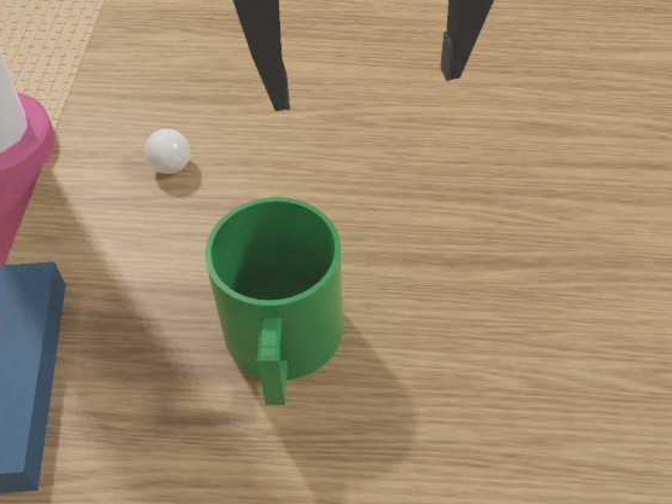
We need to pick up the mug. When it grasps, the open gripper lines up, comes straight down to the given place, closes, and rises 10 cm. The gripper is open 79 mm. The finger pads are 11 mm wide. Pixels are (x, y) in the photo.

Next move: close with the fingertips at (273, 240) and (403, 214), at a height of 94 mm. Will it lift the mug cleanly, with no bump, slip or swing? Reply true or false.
false
